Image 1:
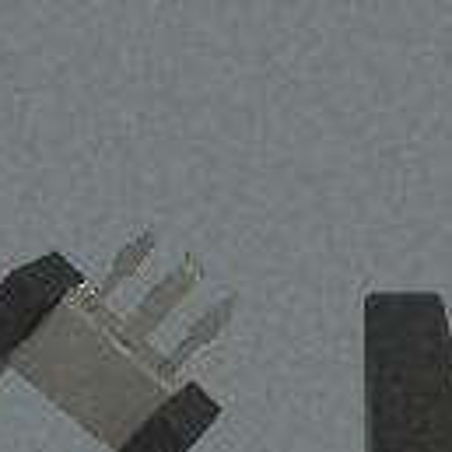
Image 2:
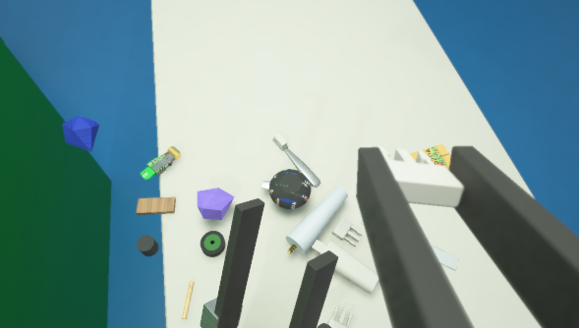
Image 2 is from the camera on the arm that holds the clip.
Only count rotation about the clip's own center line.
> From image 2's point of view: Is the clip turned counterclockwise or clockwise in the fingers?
Clockwise

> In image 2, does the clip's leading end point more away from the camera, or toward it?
Away
